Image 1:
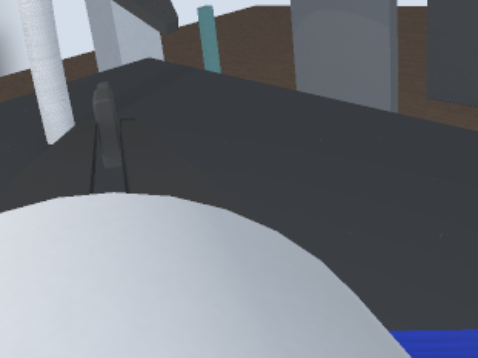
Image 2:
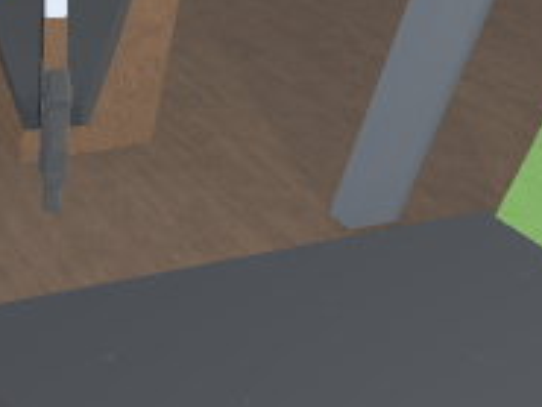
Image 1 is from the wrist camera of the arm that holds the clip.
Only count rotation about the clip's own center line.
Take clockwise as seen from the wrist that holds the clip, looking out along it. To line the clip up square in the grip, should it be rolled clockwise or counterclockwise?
Clockwise
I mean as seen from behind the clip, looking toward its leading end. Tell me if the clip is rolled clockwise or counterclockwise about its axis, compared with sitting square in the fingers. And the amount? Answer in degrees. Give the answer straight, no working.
Counterclockwise, 9°
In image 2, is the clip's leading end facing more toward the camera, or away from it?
Toward
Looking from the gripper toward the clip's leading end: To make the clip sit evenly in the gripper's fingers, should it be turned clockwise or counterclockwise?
Clockwise
